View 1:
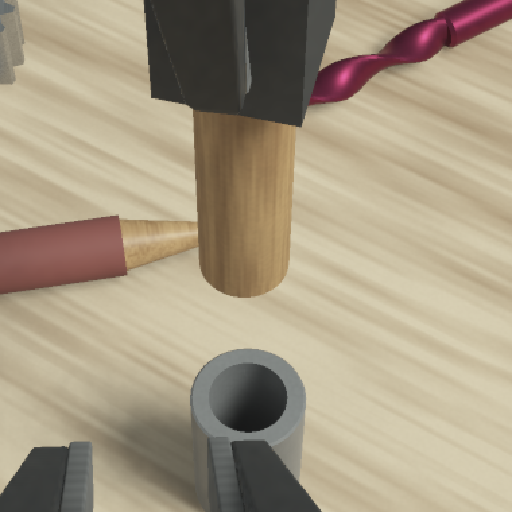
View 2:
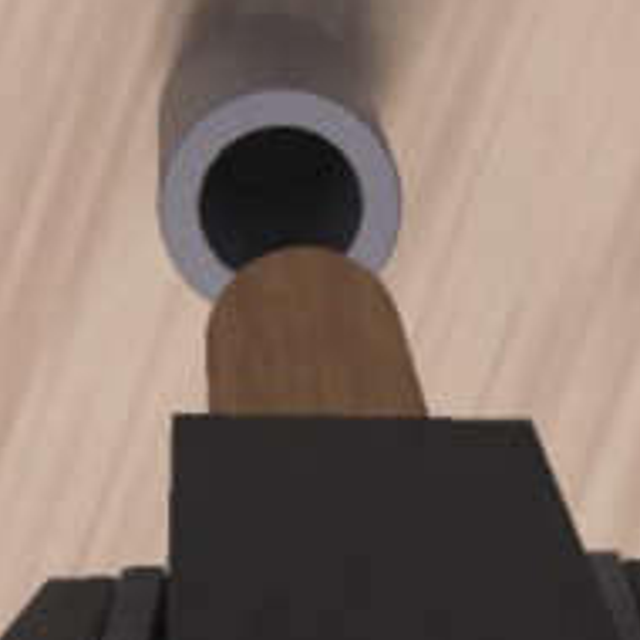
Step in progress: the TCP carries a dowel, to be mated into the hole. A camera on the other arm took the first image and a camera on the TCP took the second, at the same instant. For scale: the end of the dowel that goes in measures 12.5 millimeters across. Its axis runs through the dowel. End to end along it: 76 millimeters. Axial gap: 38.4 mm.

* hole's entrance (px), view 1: (247, 397)
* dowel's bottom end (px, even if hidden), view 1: (244, 263)
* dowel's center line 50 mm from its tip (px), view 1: (245, 7)
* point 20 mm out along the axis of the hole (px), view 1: (248, 332)
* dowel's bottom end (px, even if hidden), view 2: (303, 340)
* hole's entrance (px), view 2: (280, 206)
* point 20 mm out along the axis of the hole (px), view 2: (292, 275)
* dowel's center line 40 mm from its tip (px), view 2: (343, 571)
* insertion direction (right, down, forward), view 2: [-0.10, -0.23, 0.97]
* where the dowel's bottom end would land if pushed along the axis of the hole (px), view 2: (279, 197)
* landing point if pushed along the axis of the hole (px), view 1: (243, 396)
